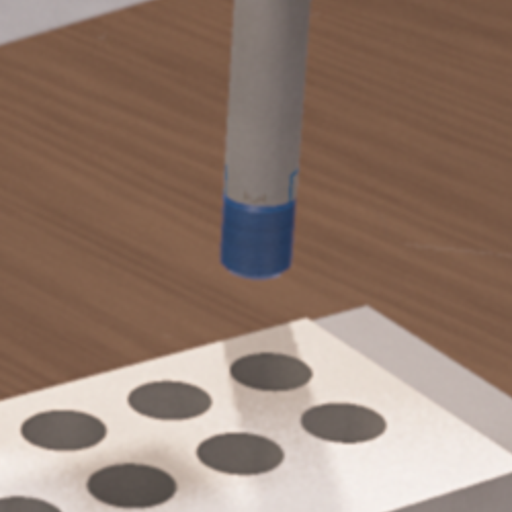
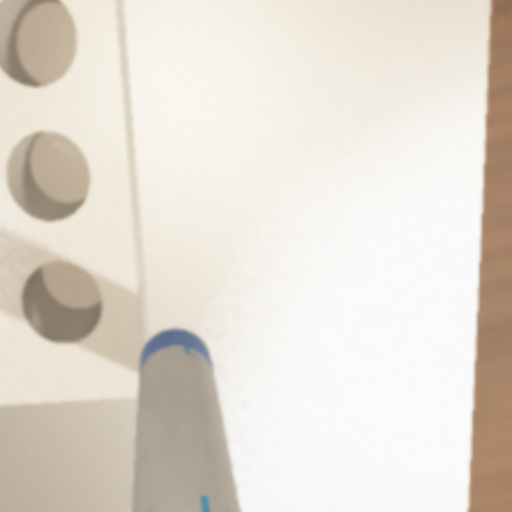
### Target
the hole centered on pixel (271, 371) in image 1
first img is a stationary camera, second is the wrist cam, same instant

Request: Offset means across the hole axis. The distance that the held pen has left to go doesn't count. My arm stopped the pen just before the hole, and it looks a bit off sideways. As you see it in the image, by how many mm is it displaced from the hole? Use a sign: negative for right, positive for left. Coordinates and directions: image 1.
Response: +3 mm

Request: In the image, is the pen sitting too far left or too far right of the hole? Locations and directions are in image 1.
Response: Left

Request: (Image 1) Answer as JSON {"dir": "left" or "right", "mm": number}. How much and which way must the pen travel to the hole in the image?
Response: {"dir": "right", "mm": 3}

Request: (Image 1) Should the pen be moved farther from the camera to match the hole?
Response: No

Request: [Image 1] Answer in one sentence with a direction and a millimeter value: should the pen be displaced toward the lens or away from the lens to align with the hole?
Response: It should be displaced 17 mm toward the lens.

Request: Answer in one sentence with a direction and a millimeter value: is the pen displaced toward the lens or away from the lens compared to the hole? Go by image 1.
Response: It is displaced 17 mm away from the lens.
